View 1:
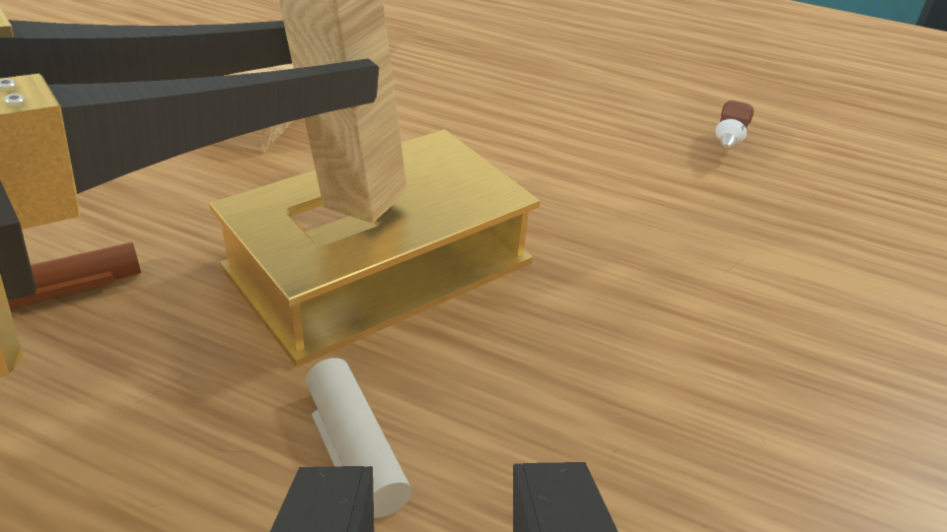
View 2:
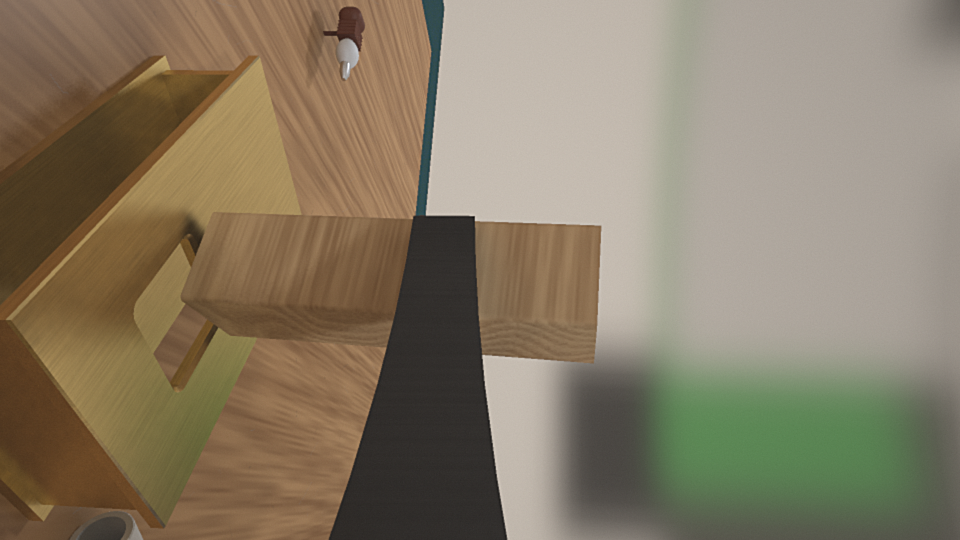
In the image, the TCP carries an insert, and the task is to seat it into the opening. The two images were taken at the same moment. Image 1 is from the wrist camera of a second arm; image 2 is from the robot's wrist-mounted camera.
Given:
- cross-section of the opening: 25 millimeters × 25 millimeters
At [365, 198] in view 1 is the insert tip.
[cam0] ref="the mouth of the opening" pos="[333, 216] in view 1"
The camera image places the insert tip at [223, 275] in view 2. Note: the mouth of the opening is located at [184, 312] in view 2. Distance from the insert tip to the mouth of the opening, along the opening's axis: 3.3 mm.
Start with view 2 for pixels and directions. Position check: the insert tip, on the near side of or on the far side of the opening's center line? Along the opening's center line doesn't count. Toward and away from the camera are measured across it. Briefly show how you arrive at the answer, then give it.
View 2: tip at [223, 275], opening at [184, 312]
View 1: tip at [365, 198], opening at [333, 216]
Let g be the gap along the axis, d the offset away from view 2's camera, and s the offset downward in view 2
s ≈ -8.8 mm
In view 2 it looks 7.8 mm out along the axis: 0.86 g + 0.5 d + 0.02 s = 7.8
In view 1 it looks 12.0 mm across the axis (right is positive): 0.96 d - 0.28 s = 12.0
Solving: g = 3.5 mm, d = 9.9 mm
Answer: Far side
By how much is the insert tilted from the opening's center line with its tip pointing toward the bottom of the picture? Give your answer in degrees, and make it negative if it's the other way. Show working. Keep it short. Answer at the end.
Tip at [223, 275]
50 mm back along its center line: [422, 287]
If it were straight, that would be at [428, 281]
The difference has a component of 6.2 px toward the bottom of the picture
At about 4.33 px/mm, that's 6.2 / 4.33 = 1.4 mm
Its back end leans asin(1.4 / 50) = 2° that way, so its tip points toward the top of the picture
Answer: -2
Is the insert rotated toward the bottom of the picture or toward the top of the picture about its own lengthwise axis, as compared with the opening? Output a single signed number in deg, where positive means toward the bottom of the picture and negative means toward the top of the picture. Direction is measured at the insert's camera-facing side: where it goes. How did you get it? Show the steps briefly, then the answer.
Across its tip, its midline runs from [207, 319] to [237, 234]
Matched to the opening, that would run from [198, 308] to [245, 246]
So it's rolled about 23° toward the bottom of the picture
Answer: 23
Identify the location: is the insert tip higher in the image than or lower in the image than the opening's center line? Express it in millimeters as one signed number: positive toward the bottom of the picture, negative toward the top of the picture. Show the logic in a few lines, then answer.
Tip at [223, 275], opening at [184, 312]
Gap along the axis ≈ 3.3 mm
Pushed straight in, it lands at [210, 275]
Its miss has a component of 37.8 px toward the top of the picture
Scale that way ≈ 4.29 px/mm
Offset = 37.8 / 4.29 = 8.8 mm
Answer: -8.8
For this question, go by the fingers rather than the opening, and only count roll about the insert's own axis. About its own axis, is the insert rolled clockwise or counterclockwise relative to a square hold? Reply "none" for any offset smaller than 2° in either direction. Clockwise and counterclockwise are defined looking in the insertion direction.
Counterclockwise
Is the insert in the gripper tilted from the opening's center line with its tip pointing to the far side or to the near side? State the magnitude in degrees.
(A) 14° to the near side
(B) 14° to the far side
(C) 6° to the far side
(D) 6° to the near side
C
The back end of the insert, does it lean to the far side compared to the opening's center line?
No
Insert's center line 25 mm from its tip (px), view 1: [355, 139]
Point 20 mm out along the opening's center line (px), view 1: [330, 169]
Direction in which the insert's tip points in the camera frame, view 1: [0.05, 0.76, 0.64]
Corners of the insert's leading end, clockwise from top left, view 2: [213, 209], [259, 256], [232, 337], [178, 299]
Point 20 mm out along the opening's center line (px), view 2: [271, 315]
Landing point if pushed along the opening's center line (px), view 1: [365, 205]
